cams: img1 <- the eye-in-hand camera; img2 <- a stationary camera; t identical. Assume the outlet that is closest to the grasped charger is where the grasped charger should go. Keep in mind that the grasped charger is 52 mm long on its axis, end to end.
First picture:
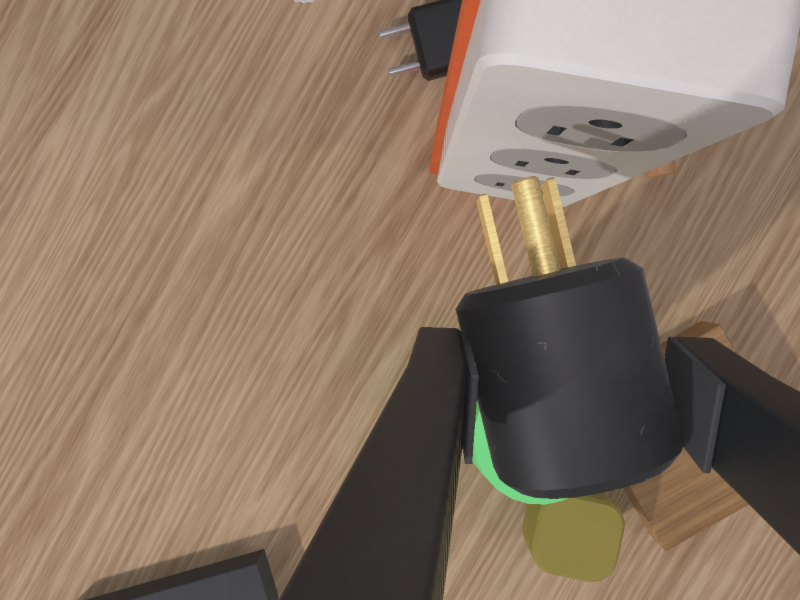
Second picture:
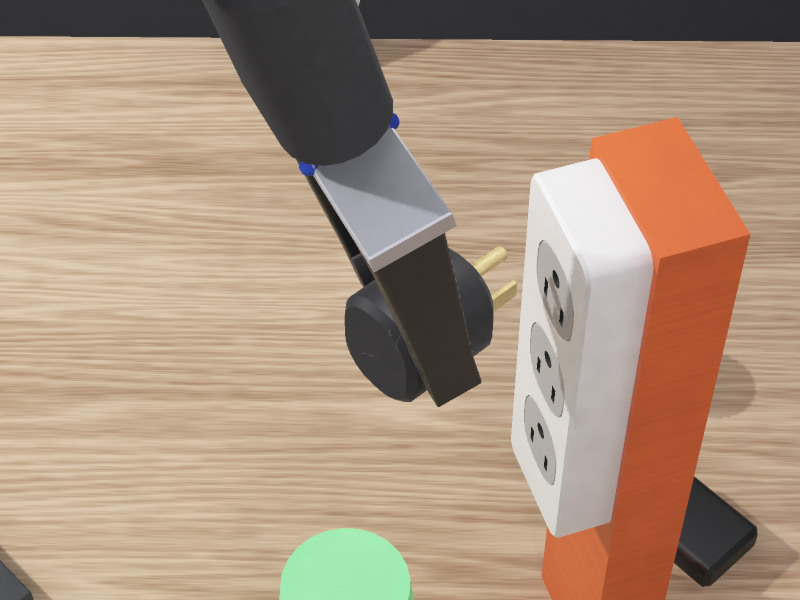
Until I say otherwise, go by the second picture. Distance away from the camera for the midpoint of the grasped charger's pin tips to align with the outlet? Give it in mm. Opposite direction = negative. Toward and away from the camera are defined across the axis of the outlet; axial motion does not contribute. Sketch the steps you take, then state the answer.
The second picture: tip at (502, 264), outlet at (554, 291)
The first picture: tip at (518, 183), outlet at (596, 131)
Let g be the gap along the axis, d the offset away from the second picture's camera, and s the offset downward in the second picture
s ≈ -12.1 mm
In the second picture it looks 13.3 mm out along the axis: 0.96 g + 0.28 d = 13.3
In the first picture it looks -11.7 mm across the axis (right is positive): -0.77 d + 0.64 s = -11.7
Solving: g = 12.4 mm, d = 5.1 mm
Answer: -5.1
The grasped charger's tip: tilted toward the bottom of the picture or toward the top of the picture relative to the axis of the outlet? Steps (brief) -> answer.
Tip at (502, 264)
50 mm back along its center line: (380, 350)
If it were straight, that would be at (346, 305)
The difference has a component of 51.3 px toward the bottom of the picture
At about 3.36 px/mm, that's 51.3 / 3.36 = 15.3 mm
Its back end leans asin(15.3 / 50) = 18° that way, so its tip points toward the top of the picture
Answer: Up
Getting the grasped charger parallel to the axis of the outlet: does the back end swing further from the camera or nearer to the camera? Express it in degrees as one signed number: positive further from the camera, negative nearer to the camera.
15
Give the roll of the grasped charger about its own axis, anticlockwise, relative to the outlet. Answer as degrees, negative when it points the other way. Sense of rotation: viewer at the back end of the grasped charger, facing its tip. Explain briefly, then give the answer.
Across its tip, its midline runs from (486, 251) to (518, 277)
Matched to the outlet, that would run from (486, 251) to (518, 277)
So it's rolled about 0°
Answer: 0
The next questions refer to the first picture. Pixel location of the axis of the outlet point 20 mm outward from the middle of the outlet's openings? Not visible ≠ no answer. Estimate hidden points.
(576, 238)
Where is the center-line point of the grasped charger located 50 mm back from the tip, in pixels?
(582, 453)
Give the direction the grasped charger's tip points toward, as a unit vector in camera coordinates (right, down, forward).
[-0.23, -0.97, -0.02]
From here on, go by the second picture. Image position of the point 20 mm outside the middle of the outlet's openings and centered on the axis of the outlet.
(493, 308)
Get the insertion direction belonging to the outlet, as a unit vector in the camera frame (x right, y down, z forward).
[0.95, -0.25, 0.19]
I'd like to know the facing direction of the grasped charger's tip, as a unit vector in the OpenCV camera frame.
[0.75, -0.51, 0.43]
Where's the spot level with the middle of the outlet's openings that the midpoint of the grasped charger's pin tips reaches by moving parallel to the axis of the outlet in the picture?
(540, 254)
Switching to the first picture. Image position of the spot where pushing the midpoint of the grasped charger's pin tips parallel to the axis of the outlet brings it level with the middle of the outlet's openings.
(530, 115)
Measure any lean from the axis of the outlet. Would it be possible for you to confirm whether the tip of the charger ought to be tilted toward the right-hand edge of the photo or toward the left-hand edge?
It ought to be tilted toward the right-hand edge.
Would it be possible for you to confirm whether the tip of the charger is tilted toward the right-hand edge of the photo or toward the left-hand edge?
It is tilted toward the left-hand edge.
